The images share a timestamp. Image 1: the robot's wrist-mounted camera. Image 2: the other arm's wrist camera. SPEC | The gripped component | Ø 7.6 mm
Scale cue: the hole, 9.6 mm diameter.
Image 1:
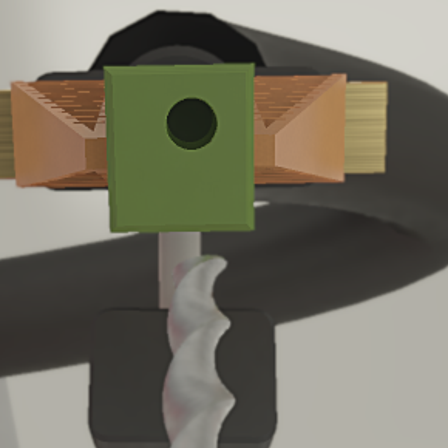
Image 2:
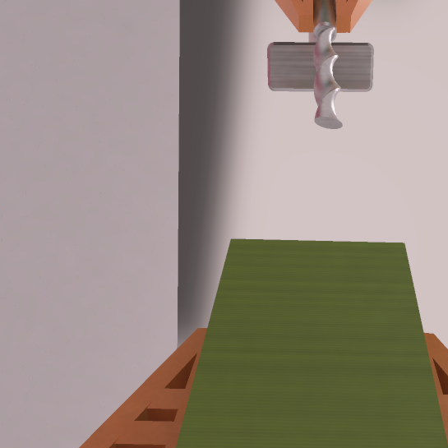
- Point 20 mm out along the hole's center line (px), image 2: (327, 268)
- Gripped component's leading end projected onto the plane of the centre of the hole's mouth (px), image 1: (191, 210)

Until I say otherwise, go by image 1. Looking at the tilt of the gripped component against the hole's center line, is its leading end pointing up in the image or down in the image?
Up
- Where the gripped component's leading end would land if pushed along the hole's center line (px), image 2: (329, 257)
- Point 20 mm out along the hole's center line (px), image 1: (193, 129)
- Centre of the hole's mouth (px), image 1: (191, 124)
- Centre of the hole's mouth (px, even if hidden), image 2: (327, 331)
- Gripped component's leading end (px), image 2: (328, 122)
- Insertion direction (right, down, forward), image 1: [0.00, -0.25, 0.97]
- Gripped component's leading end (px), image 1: (199, 268)

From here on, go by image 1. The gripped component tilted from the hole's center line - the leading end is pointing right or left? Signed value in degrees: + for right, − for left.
1
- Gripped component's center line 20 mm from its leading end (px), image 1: (199, 331)
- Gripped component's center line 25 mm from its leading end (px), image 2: (326, 75)

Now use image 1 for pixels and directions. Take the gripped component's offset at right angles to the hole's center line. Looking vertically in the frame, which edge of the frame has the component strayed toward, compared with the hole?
The bottom edge

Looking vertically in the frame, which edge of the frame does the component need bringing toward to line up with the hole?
The top edge
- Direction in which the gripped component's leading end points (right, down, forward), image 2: [0.01, 0.71, -0.71]
